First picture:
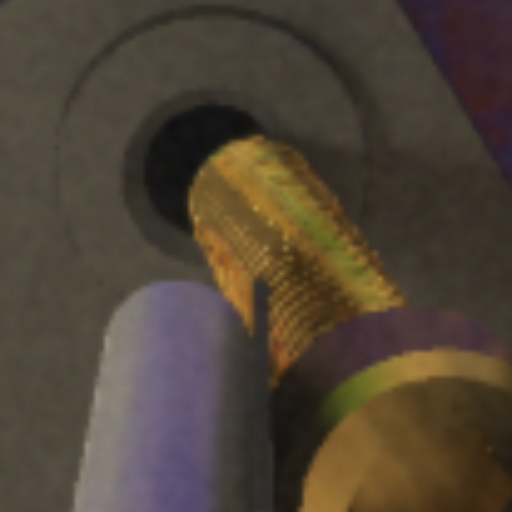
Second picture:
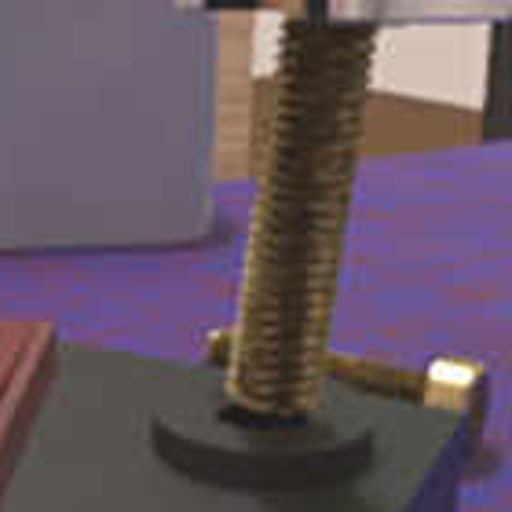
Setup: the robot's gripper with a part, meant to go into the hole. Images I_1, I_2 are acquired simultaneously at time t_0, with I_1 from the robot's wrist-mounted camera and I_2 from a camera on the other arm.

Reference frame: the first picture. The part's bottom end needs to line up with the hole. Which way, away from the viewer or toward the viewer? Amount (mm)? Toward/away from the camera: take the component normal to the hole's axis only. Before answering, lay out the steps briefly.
The first picture: tip at (252, 200), hole at (213, 179)
The second picture: tip at (273, 394), hole at (264, 404)
Let g be the gap along the axis, d the offset away from the first picture's camera, and s the offset to the right in the first picture
s ≈ 3.2 mm
In the first picture it looks 2.2 mm out along the axis: 0.31 g + 0.95 d - 0.03 s = 2.2
In the second picture it looks 1.3 mm out along the axis: 0.93 g - 0.26 d - 0.26 s = 1.3
Solving: g = 2.7 mm, d = 1.5 mm
Answer: 1.5 mm toward

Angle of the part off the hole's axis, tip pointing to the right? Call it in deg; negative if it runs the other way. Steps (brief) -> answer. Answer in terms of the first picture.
Tip at (252, 200)
50 mm back along its center line: (398, 443)
If it were straight, that would be at (294, 452)
The difference has a component of 104.1 px to the right
At about 15.48 px/mm, that's 104.1 / 15.48 = 6.7 mm
Its tail end leans asin(6.7 / 50) = 8° that way, so its tip points to the left
Answer: -8
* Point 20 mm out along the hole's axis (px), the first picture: (222, 257)
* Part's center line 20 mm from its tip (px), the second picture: (296, 246)
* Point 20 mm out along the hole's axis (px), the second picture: (272, 253)
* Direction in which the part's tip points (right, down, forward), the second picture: [-0.14, 0.95, 0.28]
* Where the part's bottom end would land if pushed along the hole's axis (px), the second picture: (272, 415)
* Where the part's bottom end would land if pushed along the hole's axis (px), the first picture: (251, 190)
